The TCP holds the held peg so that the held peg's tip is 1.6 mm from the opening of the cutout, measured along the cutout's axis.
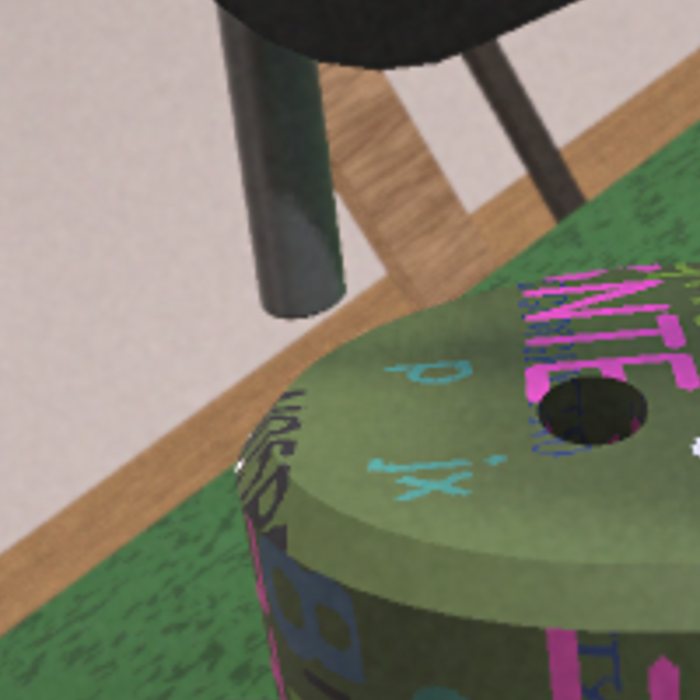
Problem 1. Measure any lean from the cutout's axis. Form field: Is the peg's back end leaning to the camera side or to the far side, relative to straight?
The back end leans 2° to the far side.
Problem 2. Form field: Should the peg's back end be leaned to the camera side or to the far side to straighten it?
The back end should be leaned 2° to the camera side.
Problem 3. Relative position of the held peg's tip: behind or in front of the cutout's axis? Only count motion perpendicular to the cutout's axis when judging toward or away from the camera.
behind
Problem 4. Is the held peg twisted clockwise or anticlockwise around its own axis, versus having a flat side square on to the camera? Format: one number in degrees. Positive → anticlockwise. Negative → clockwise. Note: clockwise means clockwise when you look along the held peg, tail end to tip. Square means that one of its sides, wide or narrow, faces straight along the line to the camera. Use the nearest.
-9
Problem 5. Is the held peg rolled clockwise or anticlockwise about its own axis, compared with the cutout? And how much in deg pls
clockwise, 2°
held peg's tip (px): (304, 299)
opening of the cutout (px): (592, 408)
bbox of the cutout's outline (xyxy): [537, 375, 648, 445]
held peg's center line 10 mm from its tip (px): (277, 108)
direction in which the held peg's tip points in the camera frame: [0.05, 0.88, 0.47]
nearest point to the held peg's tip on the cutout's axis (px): (590, 376)
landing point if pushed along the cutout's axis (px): (308, 327)
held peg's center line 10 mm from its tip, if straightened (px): (273, 109)
